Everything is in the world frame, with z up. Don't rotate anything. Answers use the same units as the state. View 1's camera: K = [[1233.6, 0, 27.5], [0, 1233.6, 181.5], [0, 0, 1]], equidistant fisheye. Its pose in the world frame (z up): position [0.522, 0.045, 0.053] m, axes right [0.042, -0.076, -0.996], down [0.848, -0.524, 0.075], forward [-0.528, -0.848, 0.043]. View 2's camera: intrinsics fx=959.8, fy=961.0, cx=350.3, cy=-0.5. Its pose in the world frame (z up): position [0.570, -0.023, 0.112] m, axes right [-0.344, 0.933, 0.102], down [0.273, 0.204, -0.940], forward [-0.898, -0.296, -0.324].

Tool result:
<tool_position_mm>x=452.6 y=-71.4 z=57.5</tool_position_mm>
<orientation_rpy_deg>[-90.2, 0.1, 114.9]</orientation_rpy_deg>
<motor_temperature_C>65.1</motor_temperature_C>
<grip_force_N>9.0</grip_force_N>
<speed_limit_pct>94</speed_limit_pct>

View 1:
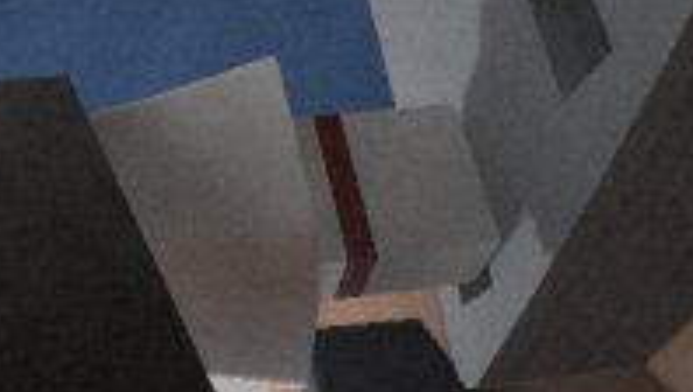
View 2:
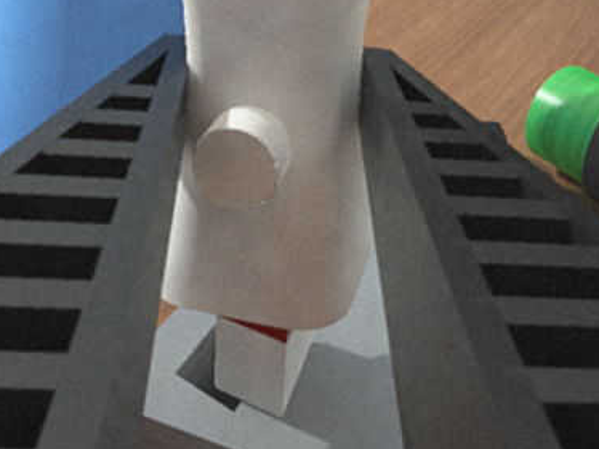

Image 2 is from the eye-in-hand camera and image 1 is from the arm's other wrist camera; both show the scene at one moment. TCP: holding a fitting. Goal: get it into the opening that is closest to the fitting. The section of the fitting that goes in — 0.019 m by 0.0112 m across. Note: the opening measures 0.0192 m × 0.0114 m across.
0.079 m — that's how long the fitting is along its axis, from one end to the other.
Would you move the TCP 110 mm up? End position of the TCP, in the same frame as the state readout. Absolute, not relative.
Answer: x=452.6 y=-71.4 z=167.5
